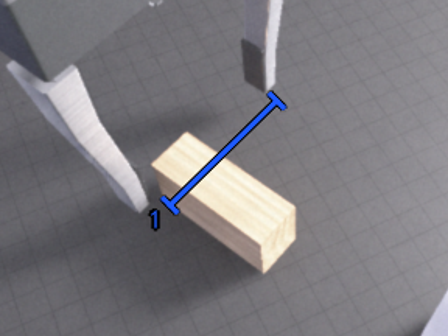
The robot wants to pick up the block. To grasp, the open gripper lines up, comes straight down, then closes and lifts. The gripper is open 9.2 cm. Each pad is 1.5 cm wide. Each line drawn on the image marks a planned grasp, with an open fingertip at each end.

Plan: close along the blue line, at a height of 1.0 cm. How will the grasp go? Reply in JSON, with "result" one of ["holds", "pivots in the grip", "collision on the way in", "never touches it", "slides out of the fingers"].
{"result": "holds"}
